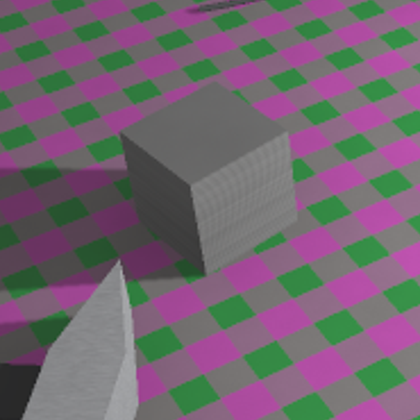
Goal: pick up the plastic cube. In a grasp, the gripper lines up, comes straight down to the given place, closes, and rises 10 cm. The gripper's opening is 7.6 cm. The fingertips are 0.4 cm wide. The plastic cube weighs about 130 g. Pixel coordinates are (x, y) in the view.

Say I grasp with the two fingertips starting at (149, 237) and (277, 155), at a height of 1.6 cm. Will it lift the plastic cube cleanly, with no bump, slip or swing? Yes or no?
Yes
